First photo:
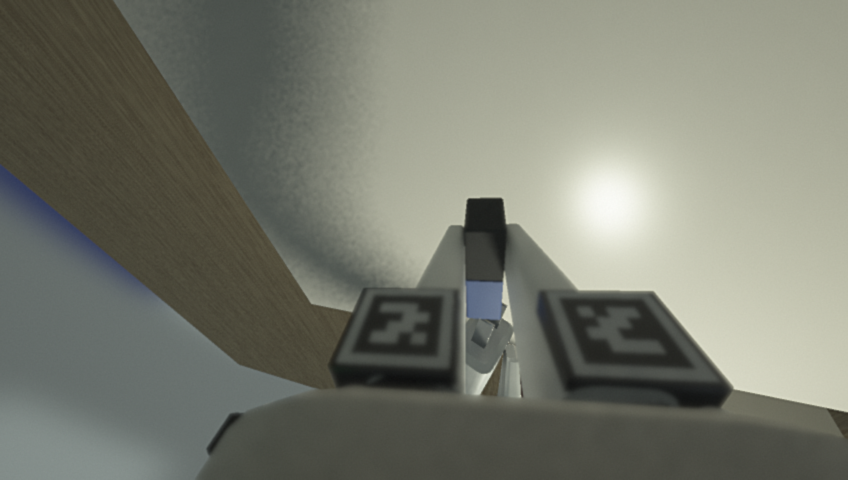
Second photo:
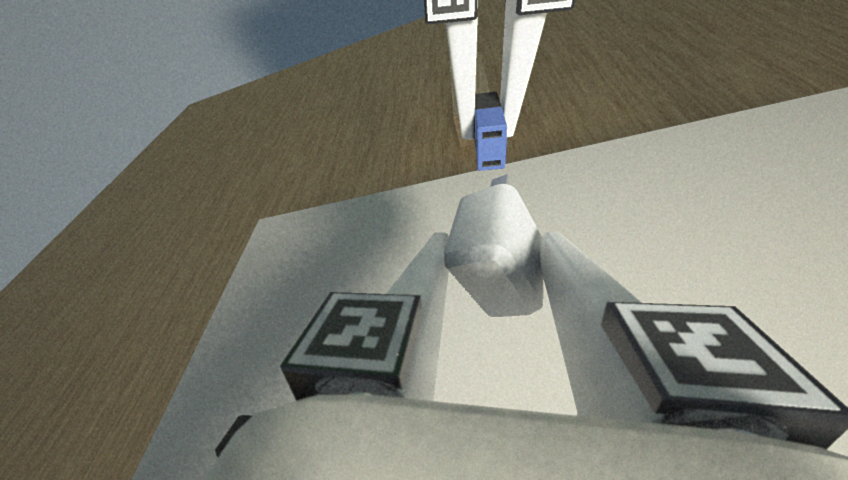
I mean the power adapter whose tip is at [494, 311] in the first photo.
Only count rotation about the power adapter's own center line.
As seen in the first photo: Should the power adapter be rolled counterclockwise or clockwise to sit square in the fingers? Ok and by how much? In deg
counterclockwise, 28 degrees

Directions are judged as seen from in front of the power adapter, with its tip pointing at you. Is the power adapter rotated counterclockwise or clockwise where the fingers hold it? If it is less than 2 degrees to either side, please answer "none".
clockwise
